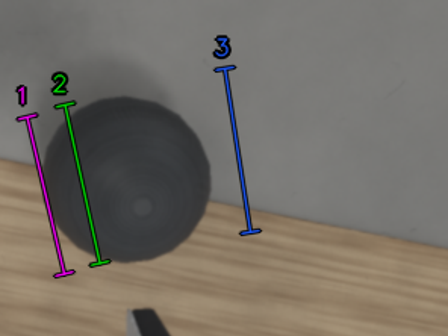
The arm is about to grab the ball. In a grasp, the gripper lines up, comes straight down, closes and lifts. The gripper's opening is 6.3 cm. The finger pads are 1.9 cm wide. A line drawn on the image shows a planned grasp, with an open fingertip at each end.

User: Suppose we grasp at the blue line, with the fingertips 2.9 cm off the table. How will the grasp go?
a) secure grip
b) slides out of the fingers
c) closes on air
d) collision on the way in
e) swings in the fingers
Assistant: c
